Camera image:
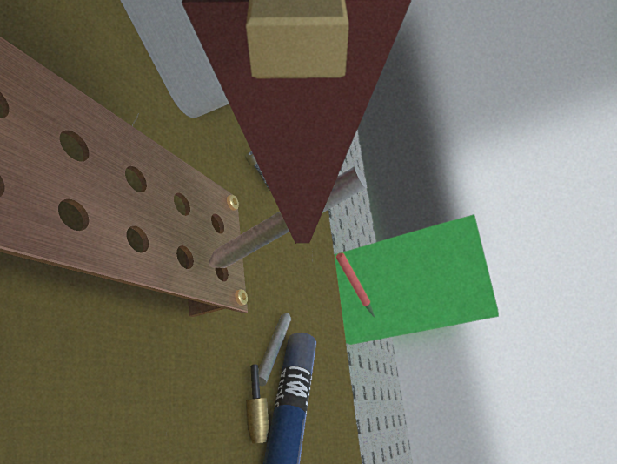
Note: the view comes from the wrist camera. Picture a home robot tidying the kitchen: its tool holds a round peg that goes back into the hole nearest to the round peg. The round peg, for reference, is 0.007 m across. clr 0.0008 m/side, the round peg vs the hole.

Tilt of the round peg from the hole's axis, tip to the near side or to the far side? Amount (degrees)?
0.5° to the far side

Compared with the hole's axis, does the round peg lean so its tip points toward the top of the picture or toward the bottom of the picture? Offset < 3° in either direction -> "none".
Down

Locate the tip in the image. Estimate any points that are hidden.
(211, 263)

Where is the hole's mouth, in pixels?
(185, 257)

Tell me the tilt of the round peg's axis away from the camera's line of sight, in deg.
55.3

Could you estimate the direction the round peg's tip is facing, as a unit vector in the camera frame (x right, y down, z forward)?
[-0.82, 0.37, 0.42]

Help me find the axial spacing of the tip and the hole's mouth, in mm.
10

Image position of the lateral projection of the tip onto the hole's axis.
(207, 249)

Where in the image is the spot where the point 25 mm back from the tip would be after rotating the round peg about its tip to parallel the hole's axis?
(273, 244)

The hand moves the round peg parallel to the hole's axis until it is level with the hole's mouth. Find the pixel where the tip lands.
(189, 270)
